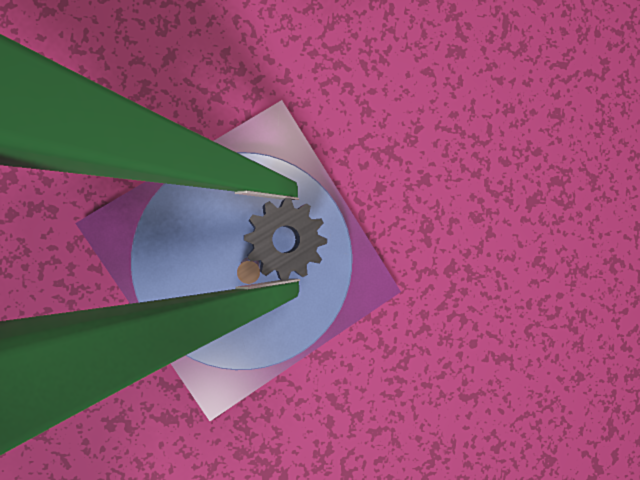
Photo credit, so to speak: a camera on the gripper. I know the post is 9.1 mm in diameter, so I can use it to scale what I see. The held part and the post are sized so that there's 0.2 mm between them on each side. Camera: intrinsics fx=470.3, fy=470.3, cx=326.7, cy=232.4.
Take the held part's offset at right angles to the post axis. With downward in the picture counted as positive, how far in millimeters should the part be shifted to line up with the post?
+13.2 mm

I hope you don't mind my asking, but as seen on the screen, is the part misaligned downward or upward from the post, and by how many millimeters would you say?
Upward, 13.2 mm

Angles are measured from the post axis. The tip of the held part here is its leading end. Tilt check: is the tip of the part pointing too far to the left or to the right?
left

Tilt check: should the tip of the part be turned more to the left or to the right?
right

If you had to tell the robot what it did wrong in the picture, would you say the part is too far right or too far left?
I'd say it's too far right.

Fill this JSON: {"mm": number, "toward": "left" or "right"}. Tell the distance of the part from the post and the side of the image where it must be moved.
{"mm": 12.7, "toward": "left"}
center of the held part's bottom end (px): (282, 239)
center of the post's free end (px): (248, 272)
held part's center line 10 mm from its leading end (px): (285, 239)
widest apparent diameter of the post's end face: 23 px
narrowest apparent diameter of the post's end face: 23 px
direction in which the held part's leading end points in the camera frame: [-0.20, 0.02, 0.98]

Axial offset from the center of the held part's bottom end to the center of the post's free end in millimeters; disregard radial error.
Can't tell exactly when looking along the axis: about 10 to 30 mm. A side view would settle it.
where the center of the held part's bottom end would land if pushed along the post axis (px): (280, 238)
